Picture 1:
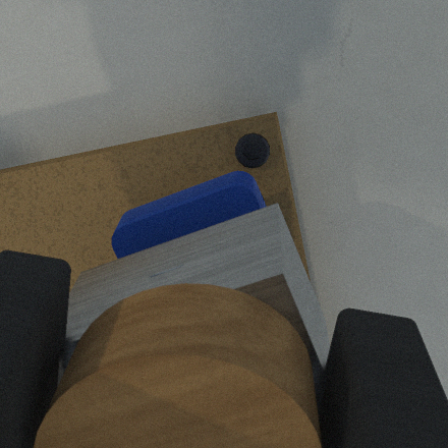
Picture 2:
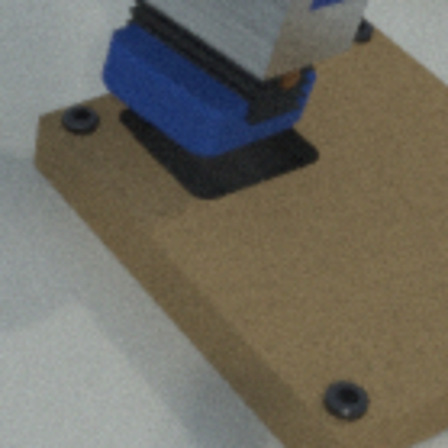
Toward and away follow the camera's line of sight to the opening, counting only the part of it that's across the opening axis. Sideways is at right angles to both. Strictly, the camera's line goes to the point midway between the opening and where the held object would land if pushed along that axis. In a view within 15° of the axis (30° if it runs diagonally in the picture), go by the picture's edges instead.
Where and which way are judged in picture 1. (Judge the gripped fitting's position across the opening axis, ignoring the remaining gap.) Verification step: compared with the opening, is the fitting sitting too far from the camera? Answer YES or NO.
NO

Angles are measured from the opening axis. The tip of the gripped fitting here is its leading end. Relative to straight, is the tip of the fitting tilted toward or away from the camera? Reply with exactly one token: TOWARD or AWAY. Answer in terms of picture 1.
TOWARD

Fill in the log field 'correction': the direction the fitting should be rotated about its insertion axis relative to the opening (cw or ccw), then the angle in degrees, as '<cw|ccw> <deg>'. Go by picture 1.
cw 9

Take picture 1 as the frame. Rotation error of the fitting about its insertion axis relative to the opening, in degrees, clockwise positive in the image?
-9

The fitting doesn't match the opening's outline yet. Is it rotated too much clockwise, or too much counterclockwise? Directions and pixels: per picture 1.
It's rotated too much counterclockwise.

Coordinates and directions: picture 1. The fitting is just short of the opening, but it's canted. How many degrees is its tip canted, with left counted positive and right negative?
+6°

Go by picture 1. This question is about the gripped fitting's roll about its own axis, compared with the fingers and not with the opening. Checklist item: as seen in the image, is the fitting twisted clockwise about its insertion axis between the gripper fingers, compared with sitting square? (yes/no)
No

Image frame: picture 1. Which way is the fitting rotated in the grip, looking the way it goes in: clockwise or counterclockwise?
counterclockwise

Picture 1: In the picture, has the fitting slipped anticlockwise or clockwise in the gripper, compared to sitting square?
anticlockwise
